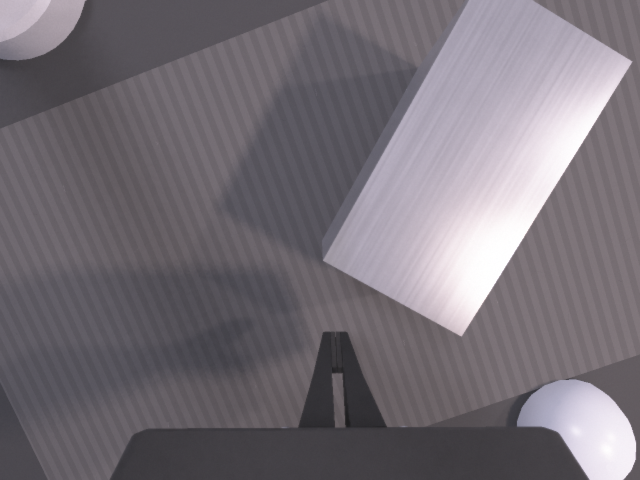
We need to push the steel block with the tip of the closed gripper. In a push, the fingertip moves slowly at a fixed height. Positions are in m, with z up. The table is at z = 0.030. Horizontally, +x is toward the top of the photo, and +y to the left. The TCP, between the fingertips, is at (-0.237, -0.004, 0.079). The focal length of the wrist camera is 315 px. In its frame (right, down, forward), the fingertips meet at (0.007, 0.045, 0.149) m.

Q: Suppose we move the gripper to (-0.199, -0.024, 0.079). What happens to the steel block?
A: It slides along with almost no turn.

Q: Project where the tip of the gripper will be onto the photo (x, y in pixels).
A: (379, 254)
